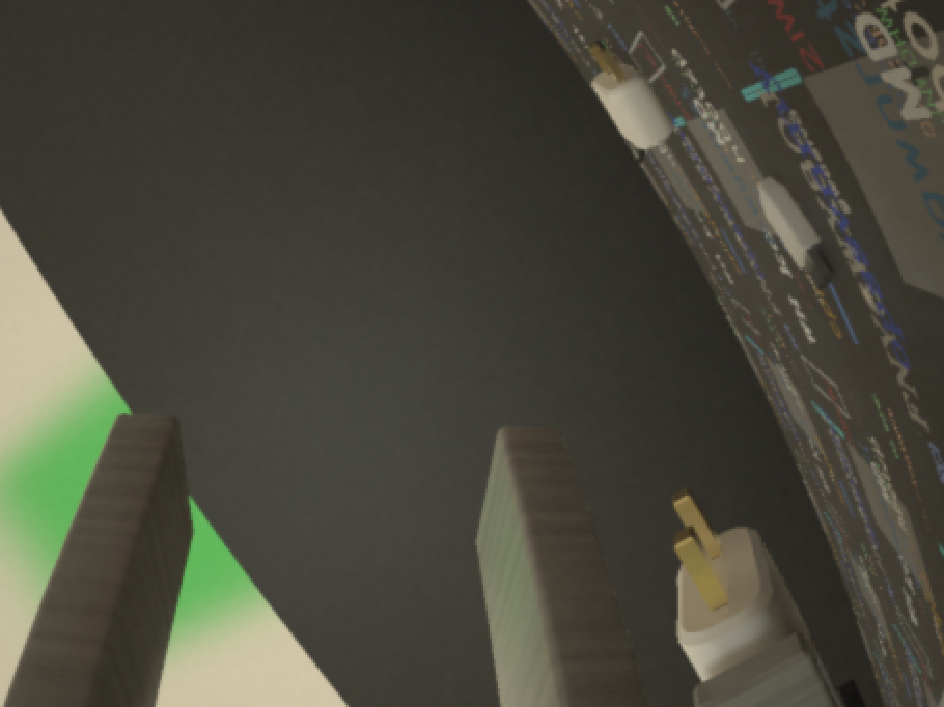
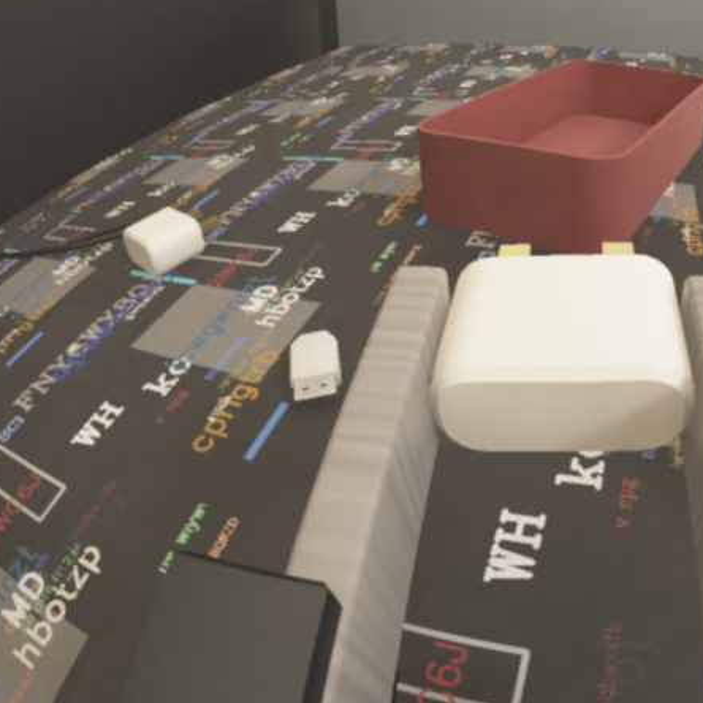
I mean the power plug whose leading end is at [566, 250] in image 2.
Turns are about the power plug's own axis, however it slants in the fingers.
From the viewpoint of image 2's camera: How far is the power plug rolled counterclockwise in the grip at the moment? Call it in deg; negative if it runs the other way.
3.7
